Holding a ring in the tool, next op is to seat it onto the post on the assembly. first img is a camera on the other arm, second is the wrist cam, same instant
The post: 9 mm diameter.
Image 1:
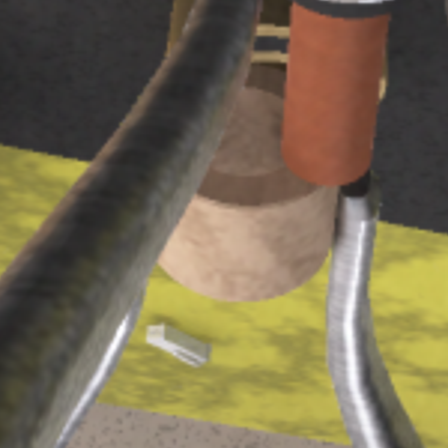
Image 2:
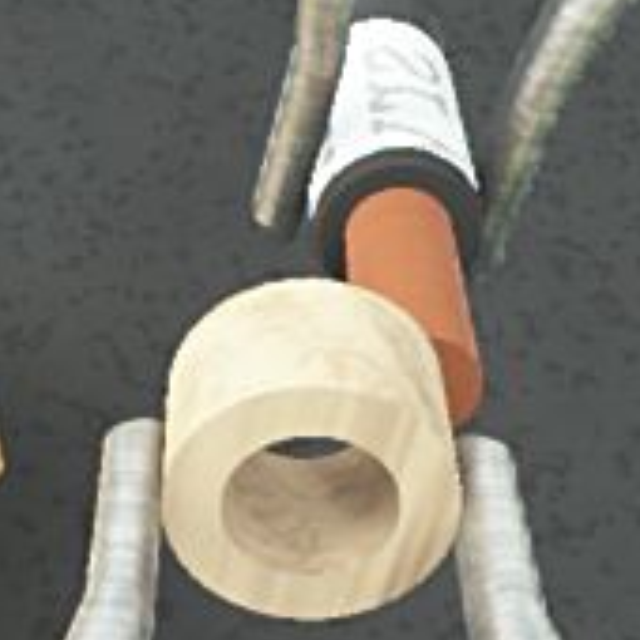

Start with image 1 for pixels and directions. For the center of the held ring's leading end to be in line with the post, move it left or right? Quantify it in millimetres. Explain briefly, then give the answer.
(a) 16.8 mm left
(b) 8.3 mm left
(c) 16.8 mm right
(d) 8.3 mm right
Leading end at (243, 130), post at (326, 151)
Gap along the axis ≈ 0.2 mm
Pushed straight on, it lands at (244, 128)
Its miss has a component of 83.6 px left
Scale that way ≈ 10.02 px/mm
Offset = 83.6 / 10.02 = 8.3 mm
=> d
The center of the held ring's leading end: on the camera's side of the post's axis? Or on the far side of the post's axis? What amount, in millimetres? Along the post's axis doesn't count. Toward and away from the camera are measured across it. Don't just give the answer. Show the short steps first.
Image 1: leading end at (243, 130), post at (326, 151)
Image 2: leading end at (304, 393), post at (421, 387)
Let g be the gap along the axis, d the offset away from image 1's camera, and s the offset to the right in image 1
s ≈ -8.3 mm
In image 1 it looks -1.0 mm out along the axis: 0.7 g - 0.72 d - 0.03 s = -1.0
In image 2 it looks -0.8 mm out along the axis: 0.58 g + 0.77 d + 0.28 s = -0.8
Solving: g = 0.1 mm, d = 1.9 mm
=> 1.9 mm to the far side
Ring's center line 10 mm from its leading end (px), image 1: (240, 198)
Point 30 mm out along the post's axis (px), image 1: (306, 344)
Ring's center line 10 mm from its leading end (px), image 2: (308, 476)
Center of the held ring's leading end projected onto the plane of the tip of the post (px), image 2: (304, 392)
